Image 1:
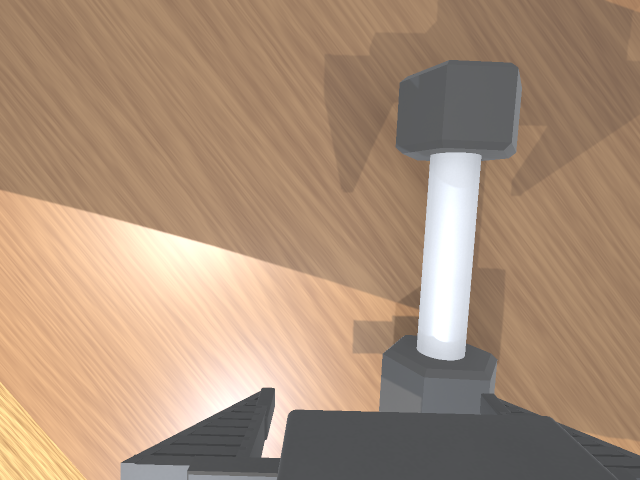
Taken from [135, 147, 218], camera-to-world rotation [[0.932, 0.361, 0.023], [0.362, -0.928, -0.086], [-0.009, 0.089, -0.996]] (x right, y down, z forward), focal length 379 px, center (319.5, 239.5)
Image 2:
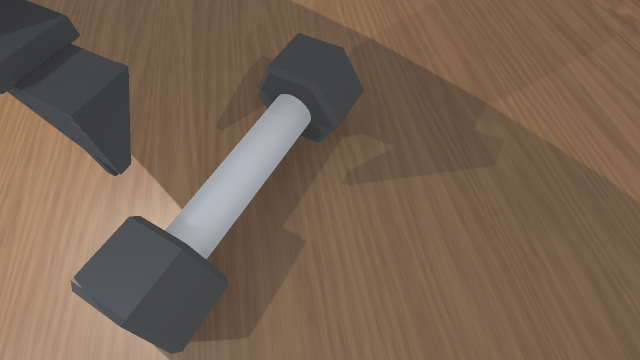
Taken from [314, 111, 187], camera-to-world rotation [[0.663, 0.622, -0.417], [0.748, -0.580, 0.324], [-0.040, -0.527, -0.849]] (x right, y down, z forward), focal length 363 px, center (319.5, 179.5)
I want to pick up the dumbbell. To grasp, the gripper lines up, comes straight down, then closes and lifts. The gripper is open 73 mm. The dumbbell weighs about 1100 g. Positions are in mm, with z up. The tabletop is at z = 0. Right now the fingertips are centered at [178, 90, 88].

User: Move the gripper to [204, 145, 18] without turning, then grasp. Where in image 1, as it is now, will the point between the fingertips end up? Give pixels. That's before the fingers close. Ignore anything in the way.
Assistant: [442, 257]

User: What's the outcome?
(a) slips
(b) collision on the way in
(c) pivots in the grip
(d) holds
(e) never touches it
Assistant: d
